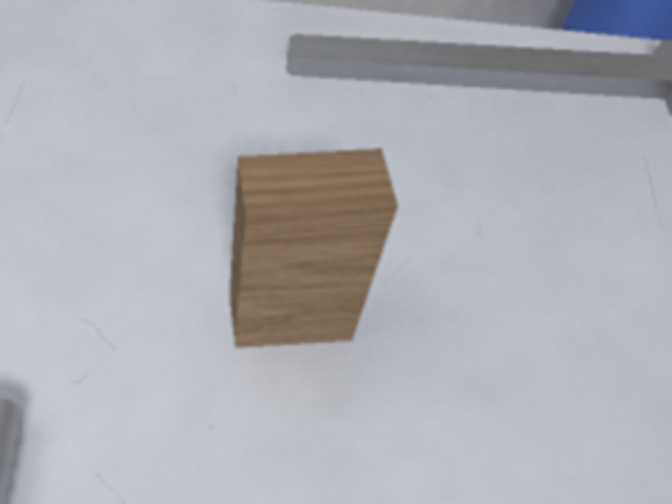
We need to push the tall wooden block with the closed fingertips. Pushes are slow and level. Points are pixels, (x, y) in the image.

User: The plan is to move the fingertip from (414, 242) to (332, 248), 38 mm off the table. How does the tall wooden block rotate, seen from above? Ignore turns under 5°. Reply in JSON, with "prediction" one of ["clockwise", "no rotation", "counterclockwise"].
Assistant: {"prediction": "counterclockwise"}
